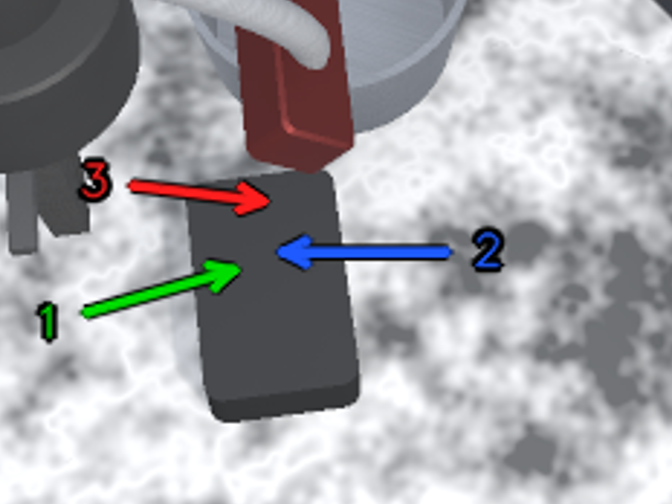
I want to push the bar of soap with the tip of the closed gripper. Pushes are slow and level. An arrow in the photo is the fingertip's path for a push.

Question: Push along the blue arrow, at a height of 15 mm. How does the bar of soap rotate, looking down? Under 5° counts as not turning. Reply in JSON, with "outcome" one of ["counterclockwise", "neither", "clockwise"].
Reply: {"outcome": "counterclockwise"}
